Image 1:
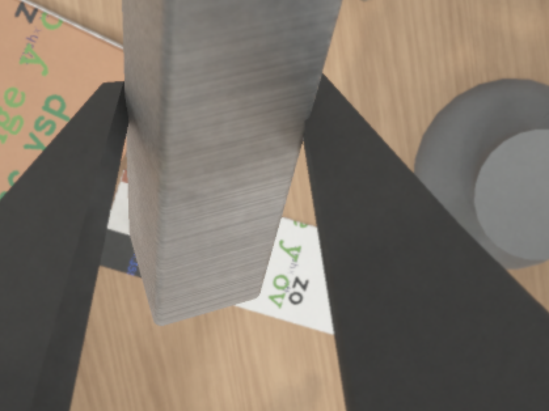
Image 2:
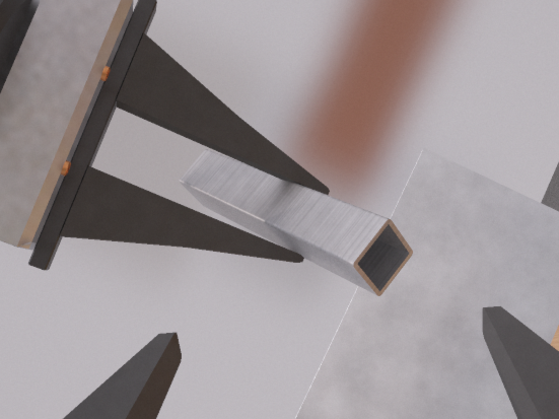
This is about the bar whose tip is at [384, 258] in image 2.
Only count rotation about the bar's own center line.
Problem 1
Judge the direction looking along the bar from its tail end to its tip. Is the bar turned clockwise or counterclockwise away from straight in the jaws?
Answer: counterclockwise
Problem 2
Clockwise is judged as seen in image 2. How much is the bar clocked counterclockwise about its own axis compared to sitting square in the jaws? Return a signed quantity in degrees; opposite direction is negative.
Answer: -16
